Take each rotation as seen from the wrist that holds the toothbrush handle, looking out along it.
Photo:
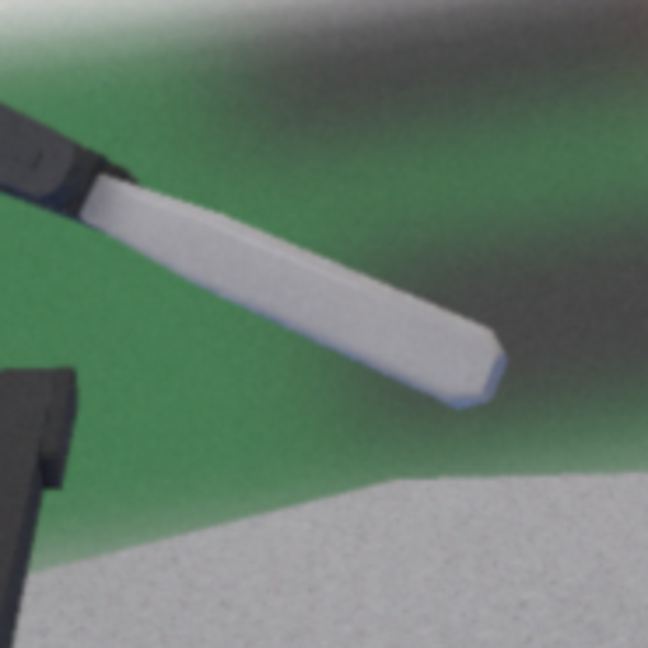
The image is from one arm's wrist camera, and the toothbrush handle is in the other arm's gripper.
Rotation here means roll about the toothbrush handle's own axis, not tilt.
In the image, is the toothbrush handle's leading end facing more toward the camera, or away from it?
toward
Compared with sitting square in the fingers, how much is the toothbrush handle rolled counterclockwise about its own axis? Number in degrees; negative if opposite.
-8.4
